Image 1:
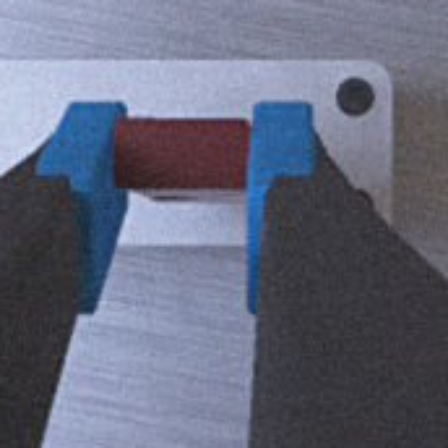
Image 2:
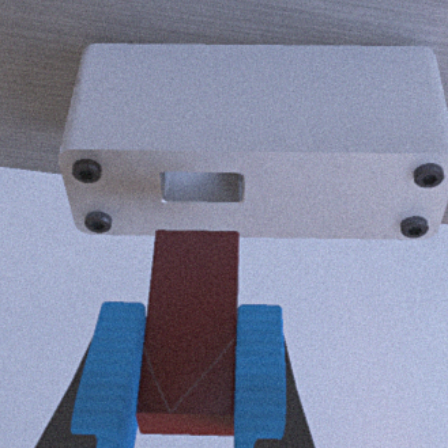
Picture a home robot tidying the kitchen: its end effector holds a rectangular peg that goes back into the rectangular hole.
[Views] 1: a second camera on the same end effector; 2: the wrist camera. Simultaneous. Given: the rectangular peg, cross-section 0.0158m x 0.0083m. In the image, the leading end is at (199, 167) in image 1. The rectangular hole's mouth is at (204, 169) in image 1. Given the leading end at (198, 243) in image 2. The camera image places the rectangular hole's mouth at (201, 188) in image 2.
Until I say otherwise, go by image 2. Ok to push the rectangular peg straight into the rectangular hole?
Yes. It's lined up and straight, so push it straight in.
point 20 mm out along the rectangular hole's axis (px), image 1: (196, 163)
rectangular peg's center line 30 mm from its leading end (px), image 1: (185, 156)
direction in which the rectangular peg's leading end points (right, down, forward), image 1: [0.01, 0.10, 0.99]
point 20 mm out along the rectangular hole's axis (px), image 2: (196, 270)
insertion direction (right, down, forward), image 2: [0.03, -0.76, 0.64]
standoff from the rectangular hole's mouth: 14 mm
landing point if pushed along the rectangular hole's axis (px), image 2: (201, 187)
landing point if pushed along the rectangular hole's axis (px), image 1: (204, 170)
